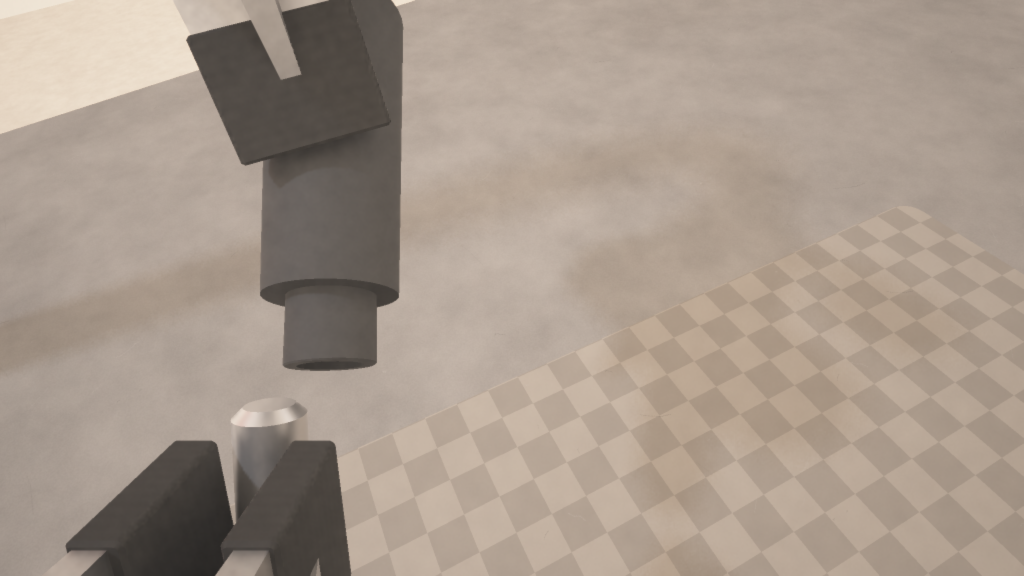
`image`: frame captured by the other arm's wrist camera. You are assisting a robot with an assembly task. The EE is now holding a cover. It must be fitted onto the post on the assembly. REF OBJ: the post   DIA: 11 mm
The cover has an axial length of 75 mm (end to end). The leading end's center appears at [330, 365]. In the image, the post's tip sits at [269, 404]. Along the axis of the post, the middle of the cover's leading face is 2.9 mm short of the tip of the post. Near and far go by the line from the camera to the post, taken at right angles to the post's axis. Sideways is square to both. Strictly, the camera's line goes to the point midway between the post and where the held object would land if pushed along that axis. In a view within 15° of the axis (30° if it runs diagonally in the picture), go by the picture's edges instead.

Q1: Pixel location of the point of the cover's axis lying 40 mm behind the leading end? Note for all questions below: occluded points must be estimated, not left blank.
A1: [334, 168]

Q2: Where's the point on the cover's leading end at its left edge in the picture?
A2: [282, 366]

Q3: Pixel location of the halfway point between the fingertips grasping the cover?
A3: [334, 139]

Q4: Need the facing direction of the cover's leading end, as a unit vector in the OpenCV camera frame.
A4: [0.07, 0.97, -0.25]

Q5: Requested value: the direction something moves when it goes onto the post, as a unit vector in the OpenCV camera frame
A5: [0.00, 1.00, 0.09]

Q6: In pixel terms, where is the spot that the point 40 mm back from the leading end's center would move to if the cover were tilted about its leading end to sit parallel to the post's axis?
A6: [323, 143]

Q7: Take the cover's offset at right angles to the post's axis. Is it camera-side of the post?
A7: No.

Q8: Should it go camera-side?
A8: Yes.

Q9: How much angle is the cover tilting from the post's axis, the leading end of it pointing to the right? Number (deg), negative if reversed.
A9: -3.8

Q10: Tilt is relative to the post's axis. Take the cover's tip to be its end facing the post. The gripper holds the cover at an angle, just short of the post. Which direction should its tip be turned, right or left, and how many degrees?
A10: Right, 3.8 degrees

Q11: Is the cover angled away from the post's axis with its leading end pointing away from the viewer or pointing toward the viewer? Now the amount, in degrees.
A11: toward, 19.7 degrees

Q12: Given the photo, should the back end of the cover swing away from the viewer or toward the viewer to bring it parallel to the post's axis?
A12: toward
